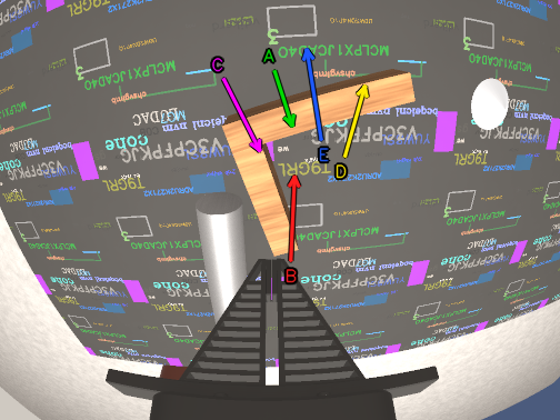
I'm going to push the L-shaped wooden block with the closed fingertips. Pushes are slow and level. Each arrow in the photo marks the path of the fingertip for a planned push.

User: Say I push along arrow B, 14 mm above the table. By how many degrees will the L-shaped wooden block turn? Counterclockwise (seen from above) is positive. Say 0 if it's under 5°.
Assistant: 0
